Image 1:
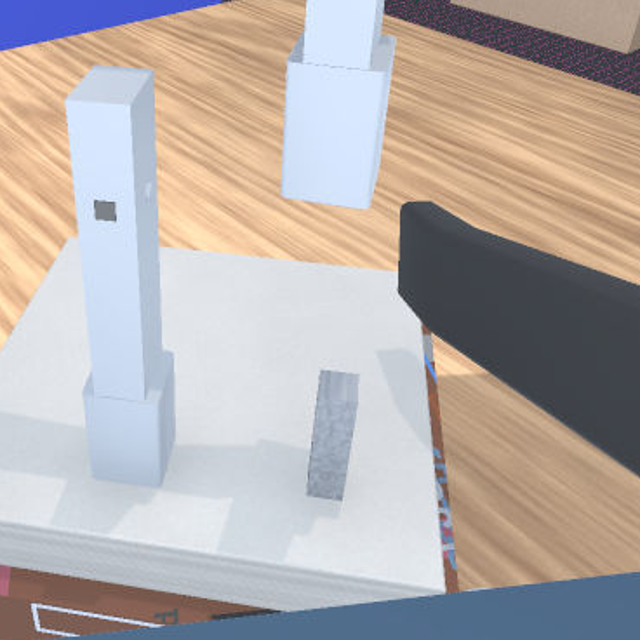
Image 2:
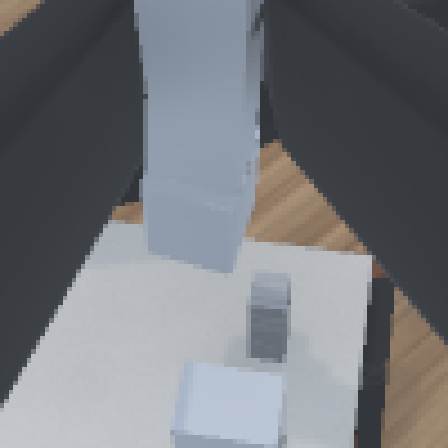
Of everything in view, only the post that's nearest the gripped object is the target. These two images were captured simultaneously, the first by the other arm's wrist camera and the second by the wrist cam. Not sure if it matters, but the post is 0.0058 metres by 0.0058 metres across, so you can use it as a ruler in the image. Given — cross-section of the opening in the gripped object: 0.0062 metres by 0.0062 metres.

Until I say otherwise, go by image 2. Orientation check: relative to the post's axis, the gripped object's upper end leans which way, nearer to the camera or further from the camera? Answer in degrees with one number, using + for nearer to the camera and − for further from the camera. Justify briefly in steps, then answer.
If it were straight, the gripped object would be seen about 26° from end-on
It's seen about 24° from end-on
Its upper end leans 26 - 24 = 2° nearer to the camera, so its leading end points further from the camera
So: 2

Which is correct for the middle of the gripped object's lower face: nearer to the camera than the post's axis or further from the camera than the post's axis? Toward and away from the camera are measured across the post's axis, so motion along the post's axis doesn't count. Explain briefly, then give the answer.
Image 2: leading end at (201, 224), post at (270, 290)
Image 1: leading end at (331, 182), post at (338, 385)
Let g be the gap along the axis, d the offset away from image 2's camera, and s the offset to the right in image 2
s ≈ -9.5 mm
In image 2 it looks 8.5 mm out along the axis: 0.39 g + 0.92 d + 0.06 s = 8.5
In image 1 it looks 27.2 mm out along the axis: 0.73 g + 0.18 d - 0.66 s = 27.2
Solving: g = 29.3 mm, d = -2.6 mm
So: nearer

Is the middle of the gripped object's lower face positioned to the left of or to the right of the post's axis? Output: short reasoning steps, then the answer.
Leading end at (201, 224), post at (270, 290)
Gap along the axis ≈ 29.4 mm
Pushed straight on, it lands at (208, 308)
Its miss has a component of 62.0 px to the left
Scale that way ≈ 6.53 px/mm
Offset = 62.0 / 6.53 = 9.5 mm
So: left

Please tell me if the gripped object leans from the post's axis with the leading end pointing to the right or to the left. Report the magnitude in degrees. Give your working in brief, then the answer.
Leading end at (201, 224)
50 mm back along its center line: (202, 20)
If it were straight, that would be at (183, 11)
The difference has a component of 18.5 px to the right
At about 9.7 px/mm, that's 18.5 / 9.7 = 1.9 mm
Its upper end leans asin(1.9 / 50) = 2° that way, so its leading end points to the left
So: left, 2°

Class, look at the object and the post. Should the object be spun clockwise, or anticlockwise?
anticlockwise

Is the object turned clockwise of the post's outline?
Yes.

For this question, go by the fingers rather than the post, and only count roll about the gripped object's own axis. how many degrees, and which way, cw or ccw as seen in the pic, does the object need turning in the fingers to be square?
21° ccw

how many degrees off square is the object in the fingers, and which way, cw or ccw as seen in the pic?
21° cw
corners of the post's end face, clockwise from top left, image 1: (320, 369), (358, 374), (358, 401), (318, 396)
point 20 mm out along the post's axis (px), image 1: (353, 277)
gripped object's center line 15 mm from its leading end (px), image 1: (340, 82)
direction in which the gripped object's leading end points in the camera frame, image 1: [0.01, 0.82, 0.57]
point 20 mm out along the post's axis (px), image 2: (270, 233)
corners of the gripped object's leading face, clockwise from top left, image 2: (172, 173), (256, 196), (231, 277), (144, 252)
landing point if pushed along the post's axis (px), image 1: (313, 343)

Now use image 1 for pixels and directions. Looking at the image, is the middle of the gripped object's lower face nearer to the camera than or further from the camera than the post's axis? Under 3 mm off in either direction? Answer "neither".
further

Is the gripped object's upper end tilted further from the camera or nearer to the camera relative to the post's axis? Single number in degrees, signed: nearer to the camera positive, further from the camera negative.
2

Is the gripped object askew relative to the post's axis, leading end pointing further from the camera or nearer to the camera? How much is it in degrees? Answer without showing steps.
further, 2°
